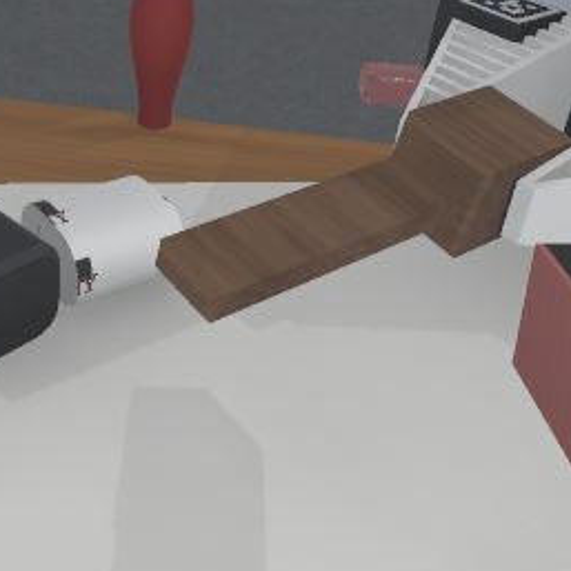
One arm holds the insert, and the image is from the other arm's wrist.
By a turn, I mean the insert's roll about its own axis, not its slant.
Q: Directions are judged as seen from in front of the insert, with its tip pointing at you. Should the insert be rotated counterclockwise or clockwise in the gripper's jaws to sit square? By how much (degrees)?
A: counterclockwise, 9°
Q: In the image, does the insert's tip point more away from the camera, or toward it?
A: toward
